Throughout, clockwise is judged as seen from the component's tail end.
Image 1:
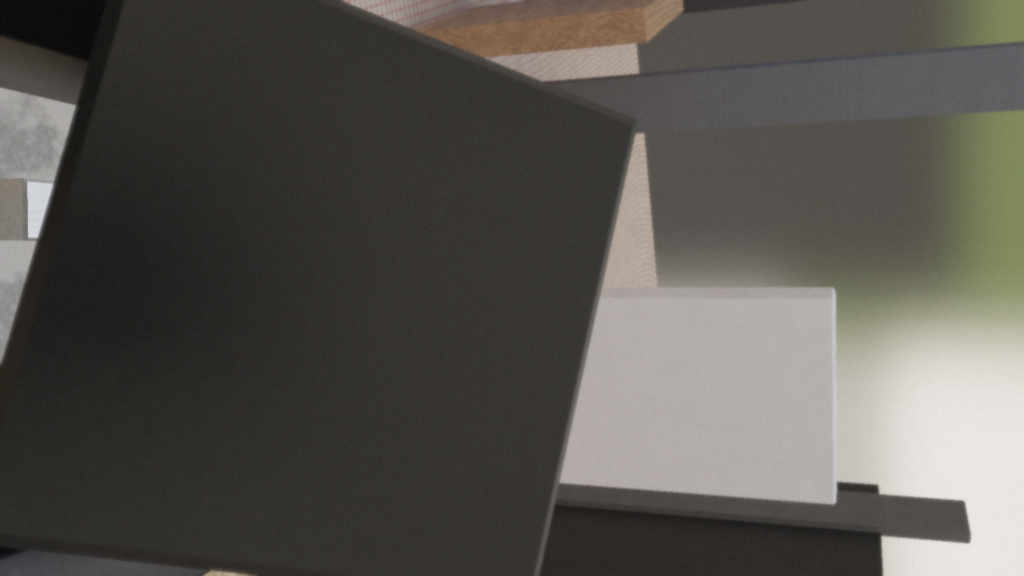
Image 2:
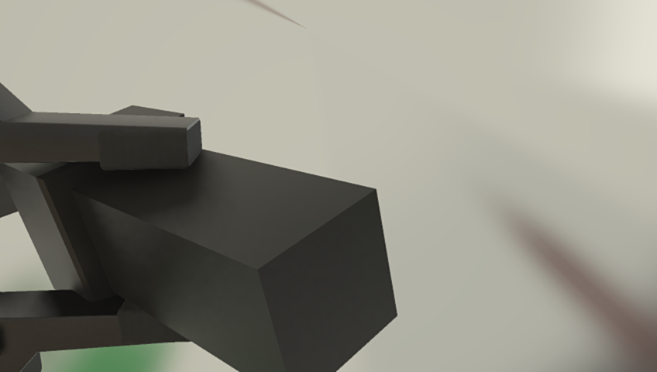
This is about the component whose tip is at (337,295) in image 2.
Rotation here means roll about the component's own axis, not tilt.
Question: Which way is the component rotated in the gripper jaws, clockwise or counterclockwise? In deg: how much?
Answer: clockwise, 14°
